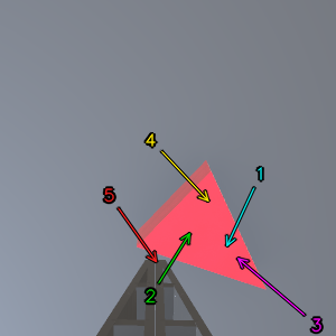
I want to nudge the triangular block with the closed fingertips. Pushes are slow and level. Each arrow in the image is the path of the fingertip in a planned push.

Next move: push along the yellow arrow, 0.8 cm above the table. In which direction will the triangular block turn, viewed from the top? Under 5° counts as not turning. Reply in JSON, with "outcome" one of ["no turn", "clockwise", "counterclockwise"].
{"outcome": "clockwise"}
